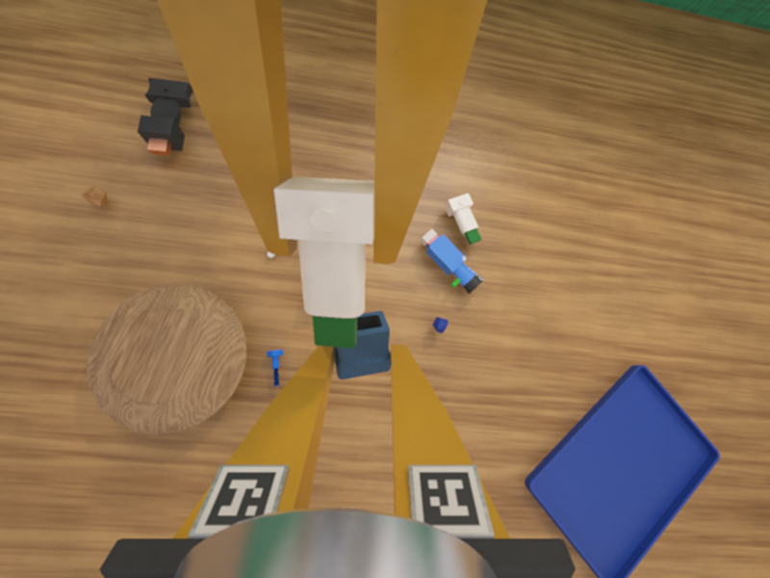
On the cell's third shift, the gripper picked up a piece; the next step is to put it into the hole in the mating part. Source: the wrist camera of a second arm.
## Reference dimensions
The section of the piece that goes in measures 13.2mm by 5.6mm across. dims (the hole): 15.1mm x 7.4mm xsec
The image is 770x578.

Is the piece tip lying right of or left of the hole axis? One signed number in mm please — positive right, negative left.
-9.3
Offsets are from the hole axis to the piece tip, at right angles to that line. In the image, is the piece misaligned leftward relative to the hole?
Yes
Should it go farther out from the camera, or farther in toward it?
Farther out from the camera, 18.7 mm.
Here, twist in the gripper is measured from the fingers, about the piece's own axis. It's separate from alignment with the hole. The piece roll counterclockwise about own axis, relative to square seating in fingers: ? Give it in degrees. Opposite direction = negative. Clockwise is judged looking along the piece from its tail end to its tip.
+2
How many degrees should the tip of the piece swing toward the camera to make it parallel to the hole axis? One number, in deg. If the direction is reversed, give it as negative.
-8
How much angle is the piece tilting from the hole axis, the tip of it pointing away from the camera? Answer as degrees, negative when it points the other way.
-8
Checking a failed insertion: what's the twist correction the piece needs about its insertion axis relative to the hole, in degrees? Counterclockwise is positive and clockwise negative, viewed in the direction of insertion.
20°
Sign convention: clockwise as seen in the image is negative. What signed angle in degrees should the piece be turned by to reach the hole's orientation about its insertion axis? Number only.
20
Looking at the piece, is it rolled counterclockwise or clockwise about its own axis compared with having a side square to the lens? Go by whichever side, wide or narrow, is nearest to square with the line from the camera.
clockwise
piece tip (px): (336, 342)
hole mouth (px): (362, 323)
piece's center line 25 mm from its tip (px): (333, 273)
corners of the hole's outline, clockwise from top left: (341, 319), (378, 314), (383, 326), (344, 332)
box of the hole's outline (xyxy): [341, 314, 383, 332]
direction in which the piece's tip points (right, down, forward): [-0.04, 0.87, 0.49]
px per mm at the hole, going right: 2.6
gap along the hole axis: 9.4 mm
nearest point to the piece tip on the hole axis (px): (362, 304)
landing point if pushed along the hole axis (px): (337, 361)
